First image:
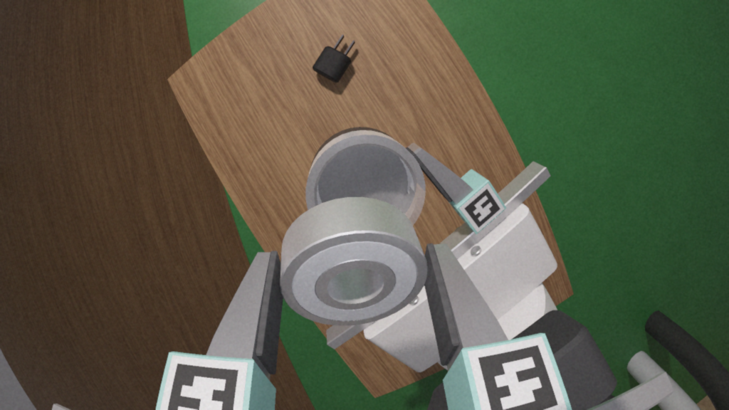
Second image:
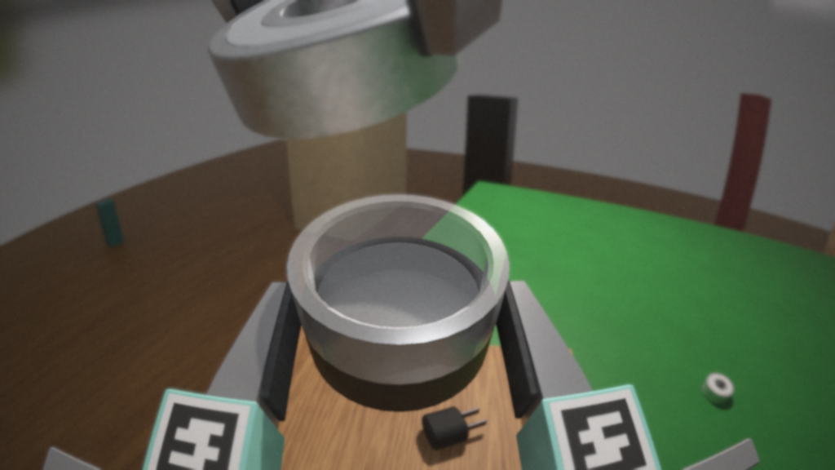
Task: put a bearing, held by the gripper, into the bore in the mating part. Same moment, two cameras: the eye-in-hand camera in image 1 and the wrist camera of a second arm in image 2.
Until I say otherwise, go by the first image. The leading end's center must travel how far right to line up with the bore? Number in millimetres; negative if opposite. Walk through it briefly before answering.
Leading end at (349, 252), bore at (366, 195)
Gap along the axis ≈ 33.4 mm
Pushed straight in, it lands at (344, 205)
Its miss has a component of 23.8 px left
Scale that way ≈ 2.9 px/mm
Offset = 23.8 / 2.9 = 8.2 mm
Final answer: 8.2

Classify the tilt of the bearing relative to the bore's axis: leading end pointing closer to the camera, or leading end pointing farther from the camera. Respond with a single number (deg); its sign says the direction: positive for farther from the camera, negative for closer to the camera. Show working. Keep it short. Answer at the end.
If it were straight, the bearing would be seen about 29° from end-on
It's seen about 46° from end-on
Its rear end leans 46 - 29 = 17° farther from the camera, so its leading end points closer to the camera
Final answer: -17

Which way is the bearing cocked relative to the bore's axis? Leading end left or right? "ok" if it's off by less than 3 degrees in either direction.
ok

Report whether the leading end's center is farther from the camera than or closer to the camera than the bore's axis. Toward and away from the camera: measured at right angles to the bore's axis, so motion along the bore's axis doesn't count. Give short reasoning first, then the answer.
The first image: leading end at (349, 252), bore at (366, 195)
The second image: leading end at (344, 68), bore at (398, 252)
Let g be the gap along the axis, d the offset away from the first image's camera, and s the offset to the right in the first image
s ≈ -8.2 mm
In the first image it looks 12.1 mm out along the axis: 0.33 g + 0.94 d + 0.11 s = 12.1
In the second image it looks 27.1 mm out along the axis: 0.76 g - 0.56 d - 0.33 s = 27.1
Solving: g = 33.6 mm, d = 2.0 mm
Final answer: farther
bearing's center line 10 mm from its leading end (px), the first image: (355, 282)
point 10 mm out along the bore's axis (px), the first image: (369, 205)
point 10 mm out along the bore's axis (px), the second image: (397, 207)
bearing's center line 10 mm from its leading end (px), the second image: (328, 7)
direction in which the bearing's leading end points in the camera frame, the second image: [0.12, 0.60, 0.79]
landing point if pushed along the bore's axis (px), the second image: (356, 244)
